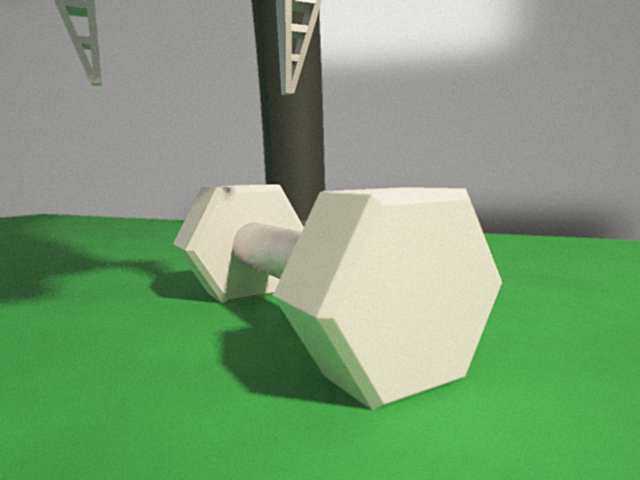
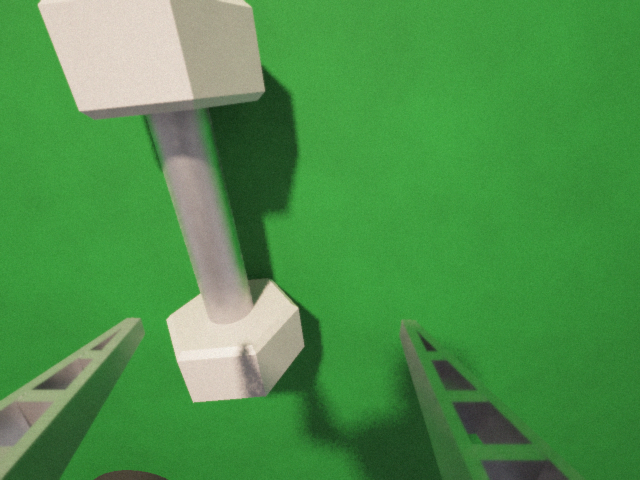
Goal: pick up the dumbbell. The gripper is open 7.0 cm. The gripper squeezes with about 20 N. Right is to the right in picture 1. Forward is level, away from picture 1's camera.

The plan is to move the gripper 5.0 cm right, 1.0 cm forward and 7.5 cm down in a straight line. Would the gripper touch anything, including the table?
No.
